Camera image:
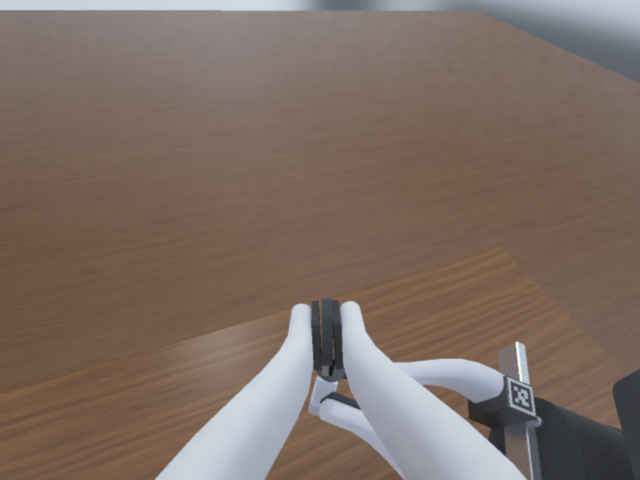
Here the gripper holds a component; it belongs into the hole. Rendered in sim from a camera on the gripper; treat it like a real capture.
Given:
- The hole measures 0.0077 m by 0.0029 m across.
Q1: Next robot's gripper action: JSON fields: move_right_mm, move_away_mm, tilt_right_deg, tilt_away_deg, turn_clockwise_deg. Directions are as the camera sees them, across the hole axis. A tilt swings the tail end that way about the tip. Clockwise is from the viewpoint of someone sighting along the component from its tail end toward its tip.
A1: {"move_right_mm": 2.3, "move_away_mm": 2.5, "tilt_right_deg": 3, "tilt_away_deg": 5, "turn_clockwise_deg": 15}
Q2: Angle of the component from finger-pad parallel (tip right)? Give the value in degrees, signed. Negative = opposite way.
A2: -2.0
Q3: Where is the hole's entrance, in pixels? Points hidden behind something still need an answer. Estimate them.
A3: (330, 367)
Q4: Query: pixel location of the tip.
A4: (325, 368)
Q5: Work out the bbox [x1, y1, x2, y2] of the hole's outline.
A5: [325, 358, 336, 376]
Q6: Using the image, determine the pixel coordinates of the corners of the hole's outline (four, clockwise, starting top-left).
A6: (329, 358), (336, 360), (332, 376), (325, 374)
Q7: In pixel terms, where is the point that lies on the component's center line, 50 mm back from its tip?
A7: (327, 323)
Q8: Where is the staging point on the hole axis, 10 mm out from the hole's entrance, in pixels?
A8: (333, 358)
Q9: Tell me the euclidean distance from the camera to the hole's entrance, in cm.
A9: 16.8 cm
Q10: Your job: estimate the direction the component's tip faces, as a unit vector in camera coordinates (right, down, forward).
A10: [0.00, 0.59, 0.81]
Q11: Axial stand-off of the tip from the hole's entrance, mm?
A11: 2.7 mm
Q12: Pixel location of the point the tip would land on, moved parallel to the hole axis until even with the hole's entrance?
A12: (324, 371)
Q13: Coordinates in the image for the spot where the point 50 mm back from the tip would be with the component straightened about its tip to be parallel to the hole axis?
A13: (338, 313)
